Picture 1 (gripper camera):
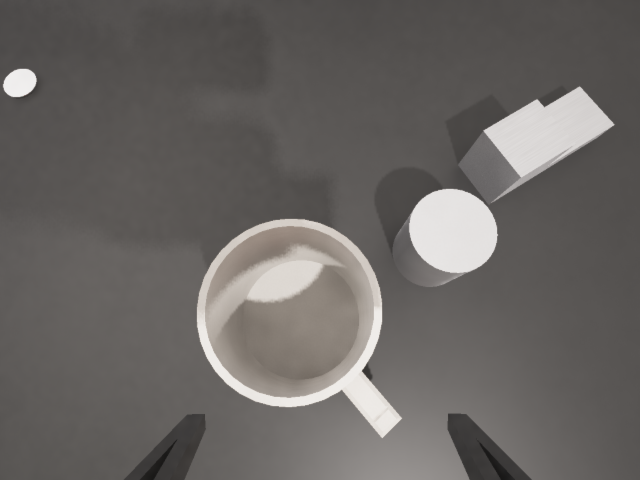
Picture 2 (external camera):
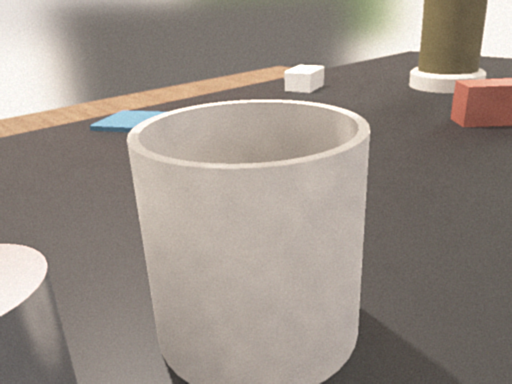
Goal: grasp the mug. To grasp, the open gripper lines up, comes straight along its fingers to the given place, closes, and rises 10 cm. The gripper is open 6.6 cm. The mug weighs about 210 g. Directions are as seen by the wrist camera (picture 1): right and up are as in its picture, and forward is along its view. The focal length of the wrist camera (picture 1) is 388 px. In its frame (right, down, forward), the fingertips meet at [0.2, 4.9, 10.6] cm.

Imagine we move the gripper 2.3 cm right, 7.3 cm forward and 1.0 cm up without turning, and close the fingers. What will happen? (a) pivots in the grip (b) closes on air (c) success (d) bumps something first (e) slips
c
